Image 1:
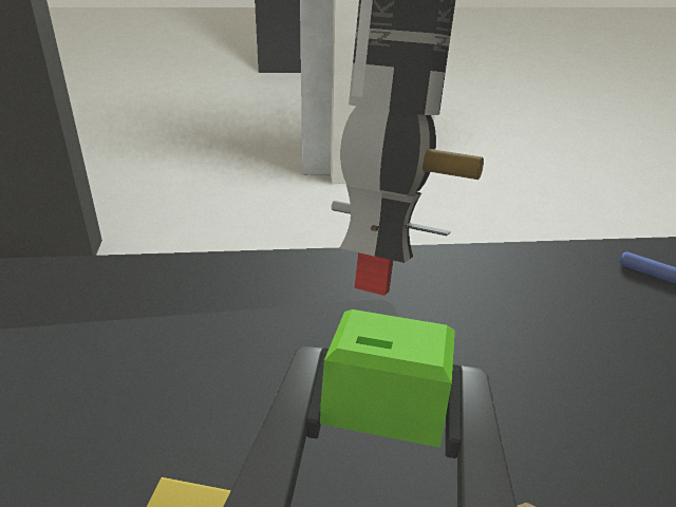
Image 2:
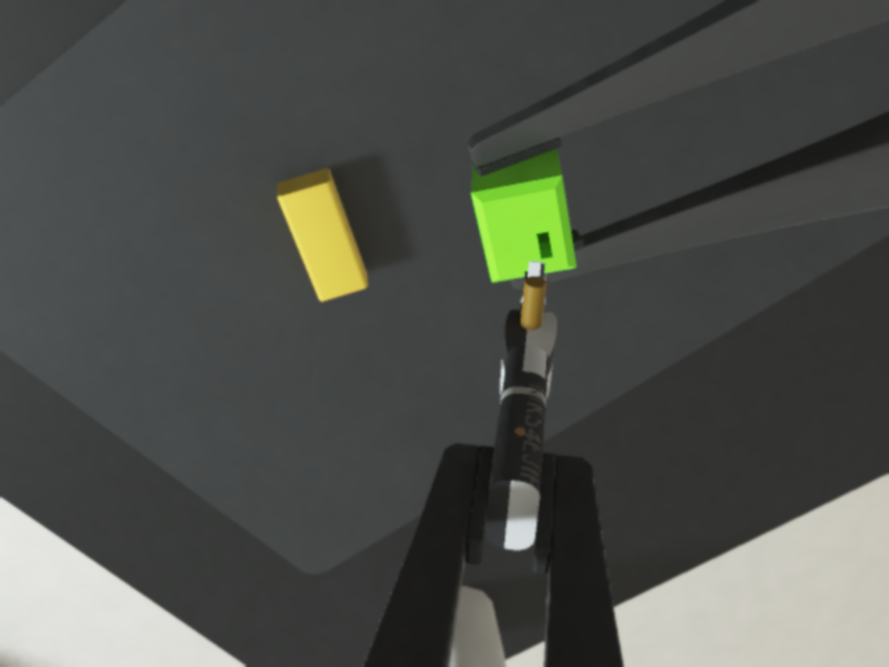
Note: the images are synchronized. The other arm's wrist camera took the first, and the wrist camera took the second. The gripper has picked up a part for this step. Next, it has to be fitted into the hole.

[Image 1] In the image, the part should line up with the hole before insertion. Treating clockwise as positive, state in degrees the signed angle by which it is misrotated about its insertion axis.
+14°

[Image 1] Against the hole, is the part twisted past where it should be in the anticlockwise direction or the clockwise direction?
clockwise
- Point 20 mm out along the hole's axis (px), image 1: [385, 243]
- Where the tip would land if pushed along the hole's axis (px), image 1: [366, 333]

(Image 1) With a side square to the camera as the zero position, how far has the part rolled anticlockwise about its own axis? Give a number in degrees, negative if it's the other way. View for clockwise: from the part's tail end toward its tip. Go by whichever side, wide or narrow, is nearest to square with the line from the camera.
-20
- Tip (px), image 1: [371, 290]
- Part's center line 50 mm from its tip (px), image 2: [518, 449]
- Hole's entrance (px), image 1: [374, 342]

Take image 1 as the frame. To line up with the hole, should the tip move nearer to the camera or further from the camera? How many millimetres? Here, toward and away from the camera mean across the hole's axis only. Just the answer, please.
Nearer, 2.9 mm

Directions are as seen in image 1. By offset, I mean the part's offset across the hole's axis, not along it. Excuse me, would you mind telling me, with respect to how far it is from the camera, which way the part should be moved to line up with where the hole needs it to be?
Nearer the camera
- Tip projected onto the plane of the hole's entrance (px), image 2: [533, 254]
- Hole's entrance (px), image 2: [544, 245]
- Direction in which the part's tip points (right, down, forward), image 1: [-0.10, 0.95, 0.29]
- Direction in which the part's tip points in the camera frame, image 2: [0.14, -0.61, 0.78]

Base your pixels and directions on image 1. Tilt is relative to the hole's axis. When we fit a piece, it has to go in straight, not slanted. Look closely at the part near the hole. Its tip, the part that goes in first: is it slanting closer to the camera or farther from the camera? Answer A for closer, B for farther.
A

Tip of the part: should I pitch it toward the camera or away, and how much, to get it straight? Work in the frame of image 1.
Away, 6°
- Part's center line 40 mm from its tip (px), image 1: [398, 64]
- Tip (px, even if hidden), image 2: [535, 277]
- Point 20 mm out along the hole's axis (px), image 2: [550, 297]
